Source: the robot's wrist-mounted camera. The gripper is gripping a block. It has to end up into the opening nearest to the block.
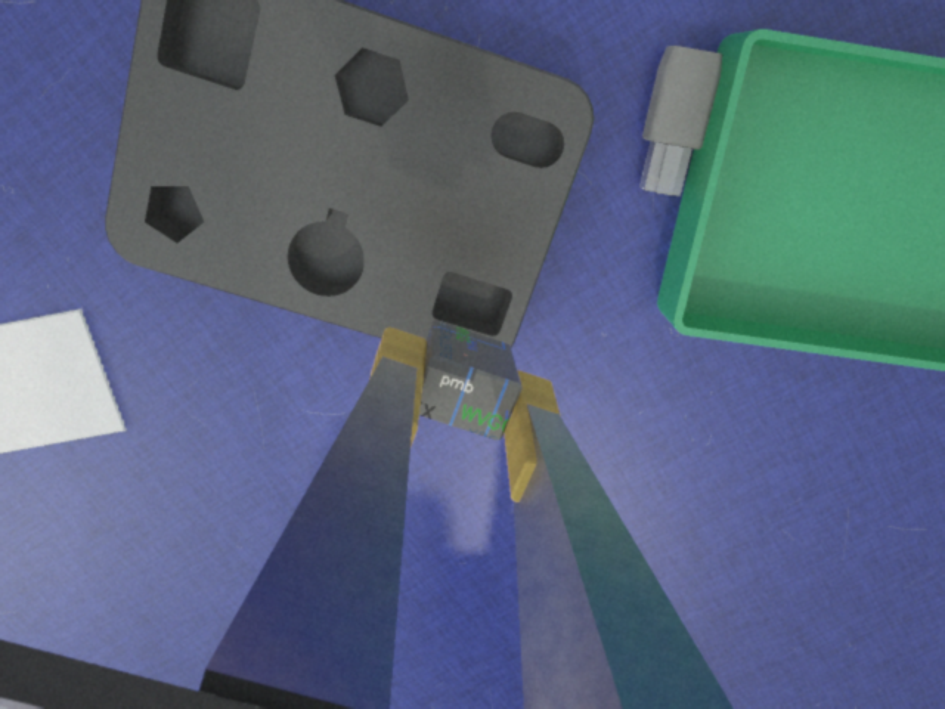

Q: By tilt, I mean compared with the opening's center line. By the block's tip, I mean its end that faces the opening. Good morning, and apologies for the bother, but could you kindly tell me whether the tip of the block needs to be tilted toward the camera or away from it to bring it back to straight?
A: Toward
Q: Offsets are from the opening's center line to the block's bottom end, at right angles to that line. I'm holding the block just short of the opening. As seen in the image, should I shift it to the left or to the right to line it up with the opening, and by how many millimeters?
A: To the right, 3.2 mm
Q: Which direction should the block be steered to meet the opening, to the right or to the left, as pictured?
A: It should be steered to the right.
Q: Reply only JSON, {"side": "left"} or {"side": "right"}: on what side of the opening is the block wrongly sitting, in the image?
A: {"side": "left"}
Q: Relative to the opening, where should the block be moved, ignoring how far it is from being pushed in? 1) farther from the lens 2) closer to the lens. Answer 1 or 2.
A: 1
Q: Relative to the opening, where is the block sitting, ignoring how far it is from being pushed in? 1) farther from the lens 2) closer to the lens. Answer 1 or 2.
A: 2
